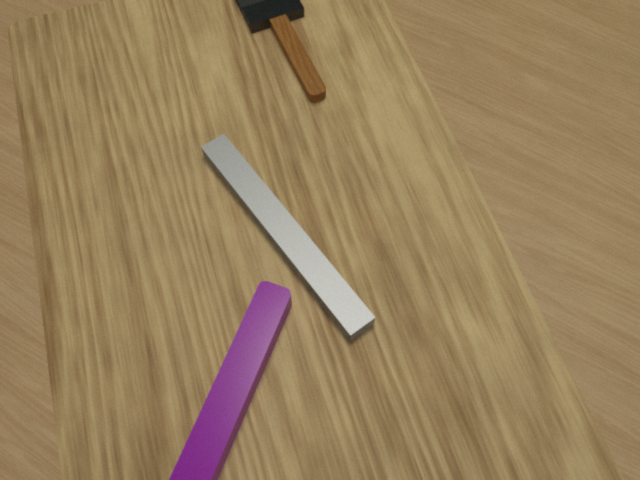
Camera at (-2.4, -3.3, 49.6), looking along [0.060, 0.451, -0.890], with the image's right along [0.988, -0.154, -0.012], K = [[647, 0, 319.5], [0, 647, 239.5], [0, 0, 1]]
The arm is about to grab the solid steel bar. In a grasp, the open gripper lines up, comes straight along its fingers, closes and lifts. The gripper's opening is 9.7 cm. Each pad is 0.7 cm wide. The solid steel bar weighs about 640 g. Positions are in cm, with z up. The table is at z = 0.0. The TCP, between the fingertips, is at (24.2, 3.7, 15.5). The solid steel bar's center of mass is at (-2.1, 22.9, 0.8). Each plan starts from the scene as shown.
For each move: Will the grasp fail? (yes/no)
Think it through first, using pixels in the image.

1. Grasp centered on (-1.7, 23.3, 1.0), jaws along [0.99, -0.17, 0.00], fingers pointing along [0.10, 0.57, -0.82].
Open fingertips: (230, 223) and (343, 224)
Their height above the table: 1.0 cm
Way in: clear.
The fingers overlap it by 0.8 cm from their tips.
They meet a corner or a slope.
That's too steep for friction to hold.
Answer: yes

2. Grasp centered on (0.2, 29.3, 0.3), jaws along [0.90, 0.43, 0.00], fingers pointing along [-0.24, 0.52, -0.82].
Open fingertips: (254, 194) and (343, 143)
Their height above the table: 0.3 cm
Way in: a finger hits the solid steel bar at (257, 198).
Answer: yes

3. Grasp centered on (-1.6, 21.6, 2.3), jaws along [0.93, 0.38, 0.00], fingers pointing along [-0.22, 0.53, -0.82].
Open fingertips: (237, 262) and (339, 208)
Their height above the table: 2.3 cm
Way in: clear.
Between the pads: nothing. They close 0.8 cm short of it.
Answer: yes

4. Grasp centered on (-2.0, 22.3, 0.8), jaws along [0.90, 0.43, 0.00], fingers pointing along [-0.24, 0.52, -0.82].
Open fingertips: (235, 265) and (331, 208)
Their height above the table: 0.8 cm
Way in: clear.
The fingers overlap it by 1.1 cm from their tips.
Width at the pads: 2.5 cm
Once gripped, the pads press on it head-on.
Weight: about 640 g
Center of mass: (282, 230)
The pads can hold that.
Answer: no

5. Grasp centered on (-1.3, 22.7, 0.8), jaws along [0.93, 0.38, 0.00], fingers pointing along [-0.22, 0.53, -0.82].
Open fingertips: (241, 257) and (340, 204)
Their height above the table: 0.8 cm
Way in: clear.
The fingers overlap it by 1.1 cm from their tips.
Width at the pads: 2.5 cm
Once gripped, the pads press on it about 5° from head-on.
Weight: about 640 g
Center of mass: (282, 230)
The pads can hold that.
Answer: no

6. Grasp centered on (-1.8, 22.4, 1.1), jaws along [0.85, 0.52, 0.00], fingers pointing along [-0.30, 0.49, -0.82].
Open fingertips: (241, 267) and (330, 200)
Their height above the table: 1.1 cm
Way in: clear.
The fingers overlap it by 0.7 cm from their tips.
Width at the pads: 2.5 cm
Once gripped, the pads press on it about 5° from head-on.
Weight: about 640 g
Center of mass: (282, 230)
The pads can hold that.
Answer: no
